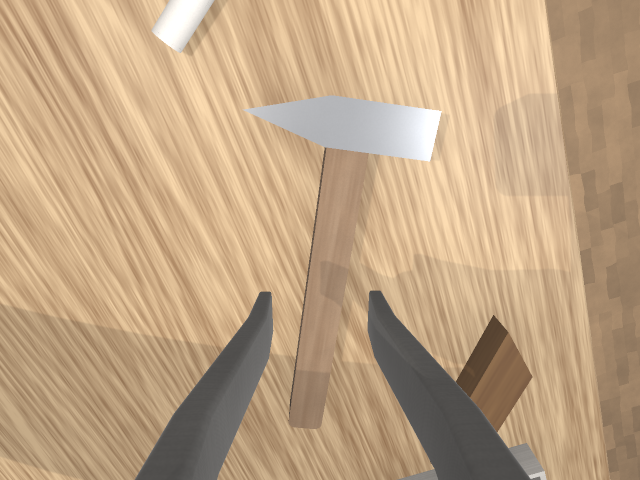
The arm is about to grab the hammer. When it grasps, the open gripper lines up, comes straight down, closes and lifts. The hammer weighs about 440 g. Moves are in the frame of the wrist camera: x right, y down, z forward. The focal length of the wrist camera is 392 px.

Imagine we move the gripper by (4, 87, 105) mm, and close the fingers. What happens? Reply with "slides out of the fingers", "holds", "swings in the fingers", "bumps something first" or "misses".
bumps something first
